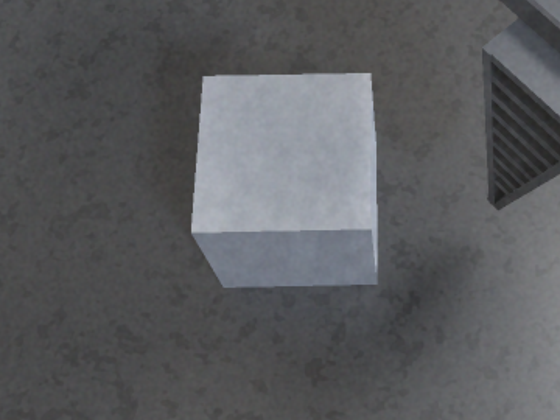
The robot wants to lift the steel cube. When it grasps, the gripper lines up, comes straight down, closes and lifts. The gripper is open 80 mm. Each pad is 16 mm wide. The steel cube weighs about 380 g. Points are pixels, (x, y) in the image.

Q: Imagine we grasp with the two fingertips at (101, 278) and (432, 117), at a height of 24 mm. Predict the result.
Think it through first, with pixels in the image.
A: Way in: clear.
The fingers overlap it by 12 mm from their tips.
Width at the pads: 46 mm
Once gripped, the pads press on it about 5° from head-on.
Weight: about 380 g
Center of mass: (294, 184), 4 mm horizontally from the middle of where it's gripped
The pads can hold that.
Answer: It's held firmly, and lifts cleanly.
